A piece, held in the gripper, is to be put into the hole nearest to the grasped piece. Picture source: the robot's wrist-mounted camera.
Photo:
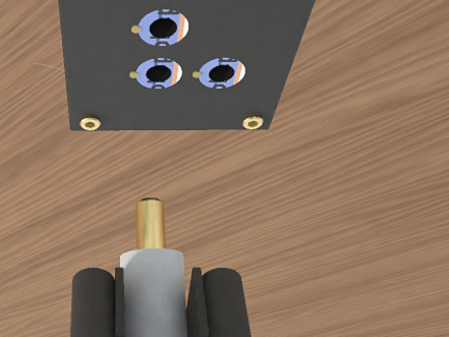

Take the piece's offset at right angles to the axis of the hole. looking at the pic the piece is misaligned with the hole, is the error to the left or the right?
to the left
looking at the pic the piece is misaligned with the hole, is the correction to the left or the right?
to the right
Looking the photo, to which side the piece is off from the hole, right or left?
Left
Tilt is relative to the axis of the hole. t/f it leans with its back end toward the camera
false
